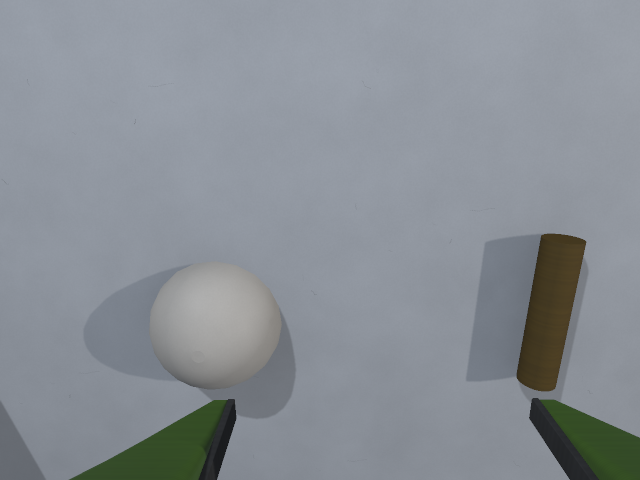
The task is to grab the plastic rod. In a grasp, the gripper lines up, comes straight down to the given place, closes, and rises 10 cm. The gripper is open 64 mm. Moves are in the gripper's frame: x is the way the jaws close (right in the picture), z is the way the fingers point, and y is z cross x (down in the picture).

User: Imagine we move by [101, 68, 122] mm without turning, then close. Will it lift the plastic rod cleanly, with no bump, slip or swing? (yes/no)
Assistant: yes

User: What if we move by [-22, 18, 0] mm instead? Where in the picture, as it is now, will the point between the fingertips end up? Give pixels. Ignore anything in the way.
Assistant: [283, 472]

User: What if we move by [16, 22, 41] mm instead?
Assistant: [415, 381]

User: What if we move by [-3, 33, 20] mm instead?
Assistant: [361, 459]

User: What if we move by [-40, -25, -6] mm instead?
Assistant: [178, 319]
